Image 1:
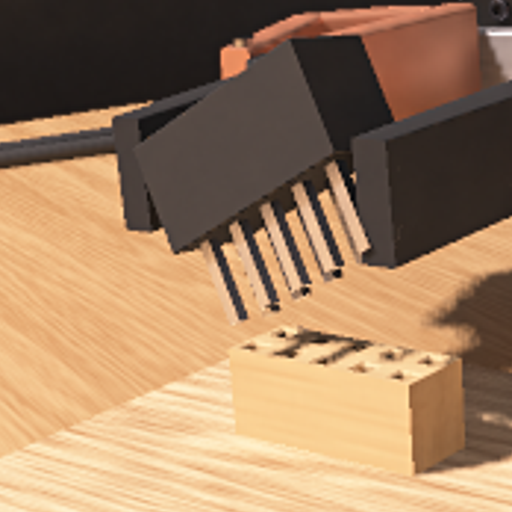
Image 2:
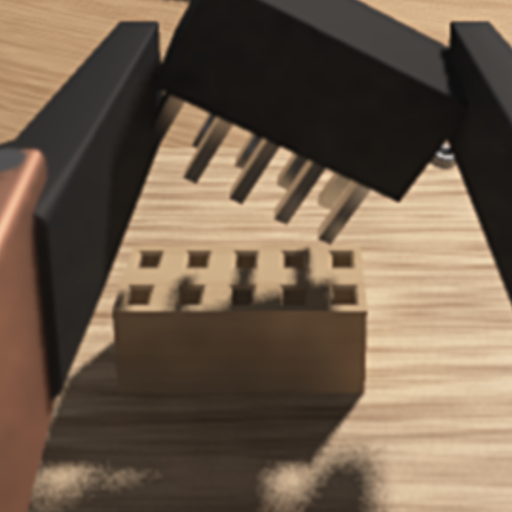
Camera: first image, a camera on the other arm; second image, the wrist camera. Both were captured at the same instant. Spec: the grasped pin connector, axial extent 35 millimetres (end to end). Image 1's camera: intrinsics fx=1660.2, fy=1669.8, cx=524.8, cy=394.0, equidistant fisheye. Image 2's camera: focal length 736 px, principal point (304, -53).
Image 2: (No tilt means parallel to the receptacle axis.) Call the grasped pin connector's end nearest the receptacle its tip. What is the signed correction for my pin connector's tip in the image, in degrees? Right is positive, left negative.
28°
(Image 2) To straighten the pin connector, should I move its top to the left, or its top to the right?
Top to the left
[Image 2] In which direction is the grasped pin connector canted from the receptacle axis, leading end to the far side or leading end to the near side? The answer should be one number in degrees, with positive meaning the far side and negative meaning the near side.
9
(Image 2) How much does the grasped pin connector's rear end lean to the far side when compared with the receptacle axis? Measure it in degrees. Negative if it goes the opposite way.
-9
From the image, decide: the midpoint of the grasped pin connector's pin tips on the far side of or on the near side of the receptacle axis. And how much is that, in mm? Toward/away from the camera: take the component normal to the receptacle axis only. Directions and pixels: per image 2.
Far side, 6.0 mm
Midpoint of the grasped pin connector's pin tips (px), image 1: (318, 283)
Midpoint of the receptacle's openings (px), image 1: (342, 353)
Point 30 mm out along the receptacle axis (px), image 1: (331, 177)
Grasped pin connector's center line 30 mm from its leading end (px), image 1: (252, 116)
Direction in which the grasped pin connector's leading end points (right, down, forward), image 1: [0.38, 0.92, -0.03]
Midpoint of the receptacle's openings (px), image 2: (243, 276)
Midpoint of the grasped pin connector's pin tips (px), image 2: (238, 180)
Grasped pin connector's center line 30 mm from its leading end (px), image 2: (330, 39)
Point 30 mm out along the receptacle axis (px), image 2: (238, 108)
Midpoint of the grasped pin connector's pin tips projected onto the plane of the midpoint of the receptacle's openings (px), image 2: (240, 251)
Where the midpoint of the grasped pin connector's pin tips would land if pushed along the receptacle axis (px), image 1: (323, 364)
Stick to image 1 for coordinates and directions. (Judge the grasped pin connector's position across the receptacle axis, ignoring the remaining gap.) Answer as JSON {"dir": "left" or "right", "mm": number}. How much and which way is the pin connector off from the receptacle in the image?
{"dir": "left", "mm": 3.2}
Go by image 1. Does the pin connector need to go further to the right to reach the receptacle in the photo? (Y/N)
Y
